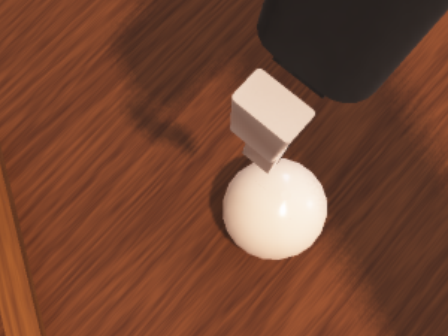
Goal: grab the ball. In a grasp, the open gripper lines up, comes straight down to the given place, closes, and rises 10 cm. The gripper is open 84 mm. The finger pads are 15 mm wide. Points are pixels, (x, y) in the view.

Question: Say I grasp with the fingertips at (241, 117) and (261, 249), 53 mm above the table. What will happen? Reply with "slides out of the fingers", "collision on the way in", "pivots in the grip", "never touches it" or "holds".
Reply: slides out of the fingers
